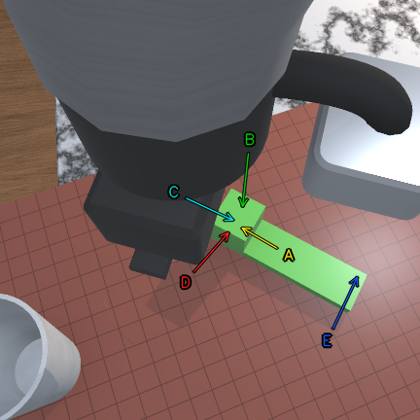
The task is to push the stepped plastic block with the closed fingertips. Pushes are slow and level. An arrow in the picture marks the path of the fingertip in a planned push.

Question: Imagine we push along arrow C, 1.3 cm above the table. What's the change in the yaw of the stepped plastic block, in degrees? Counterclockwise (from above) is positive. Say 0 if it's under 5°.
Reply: 0
